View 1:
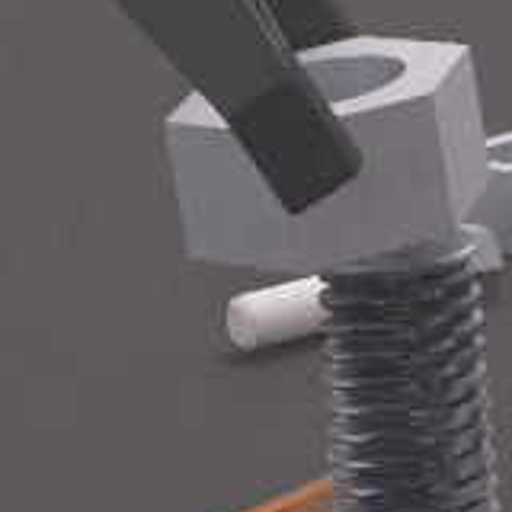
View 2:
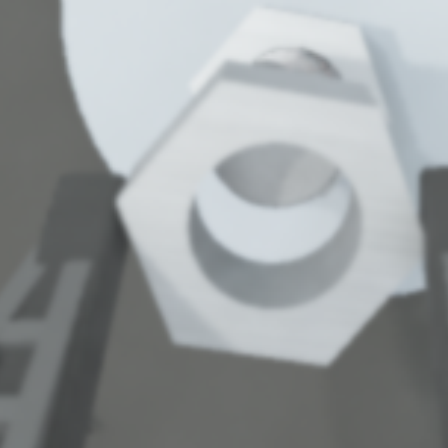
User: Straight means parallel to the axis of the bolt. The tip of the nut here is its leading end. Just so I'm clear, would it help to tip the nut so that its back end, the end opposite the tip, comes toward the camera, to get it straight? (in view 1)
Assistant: No
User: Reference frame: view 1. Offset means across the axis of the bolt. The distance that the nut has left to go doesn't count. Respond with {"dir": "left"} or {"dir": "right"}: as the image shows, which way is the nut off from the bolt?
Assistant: {"dir": "left"}
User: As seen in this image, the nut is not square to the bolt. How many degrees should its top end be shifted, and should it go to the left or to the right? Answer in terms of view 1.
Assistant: 5.5 degrees, to the right
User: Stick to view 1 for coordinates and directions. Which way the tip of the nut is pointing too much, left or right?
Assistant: It points too much to the right.
